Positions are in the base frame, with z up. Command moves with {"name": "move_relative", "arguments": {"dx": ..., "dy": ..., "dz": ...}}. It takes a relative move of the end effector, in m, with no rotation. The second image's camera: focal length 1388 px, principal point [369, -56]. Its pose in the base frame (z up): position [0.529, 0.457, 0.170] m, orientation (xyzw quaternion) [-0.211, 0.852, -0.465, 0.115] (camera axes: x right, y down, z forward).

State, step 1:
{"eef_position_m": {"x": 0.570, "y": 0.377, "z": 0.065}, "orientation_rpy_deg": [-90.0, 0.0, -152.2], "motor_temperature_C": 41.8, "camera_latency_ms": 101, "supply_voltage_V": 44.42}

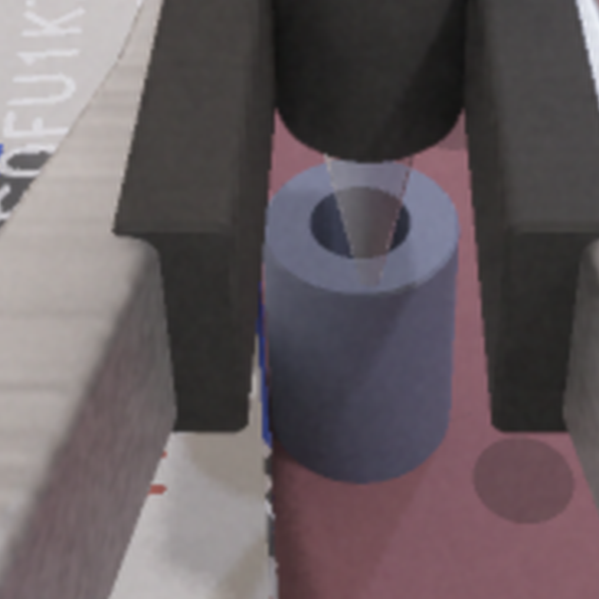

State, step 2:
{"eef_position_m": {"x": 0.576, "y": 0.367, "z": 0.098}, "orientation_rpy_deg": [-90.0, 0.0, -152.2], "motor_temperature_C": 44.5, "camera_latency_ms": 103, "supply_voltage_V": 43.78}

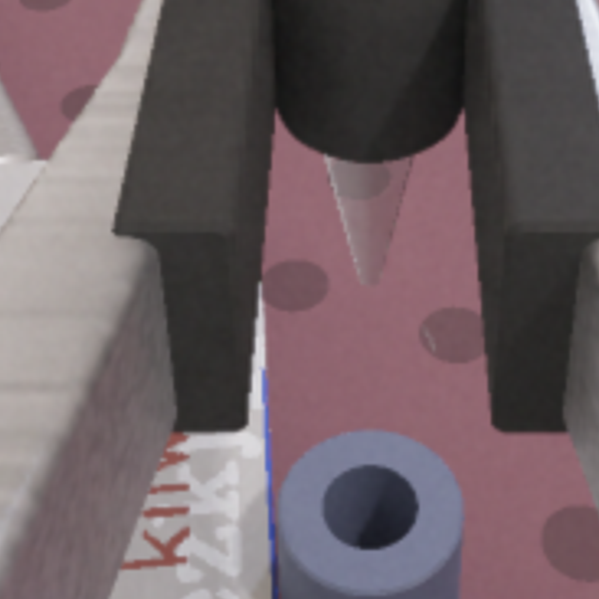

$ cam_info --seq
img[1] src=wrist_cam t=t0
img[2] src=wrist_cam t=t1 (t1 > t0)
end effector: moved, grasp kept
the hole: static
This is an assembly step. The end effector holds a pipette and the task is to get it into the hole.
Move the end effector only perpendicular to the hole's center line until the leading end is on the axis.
{"name": "move_relative", "arguments": {"dx": 0.000, "dy": 0.001, "dz": 0.000}}
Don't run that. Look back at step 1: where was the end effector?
{"x": 0.570, "y": 0.377, "z": 0.065}
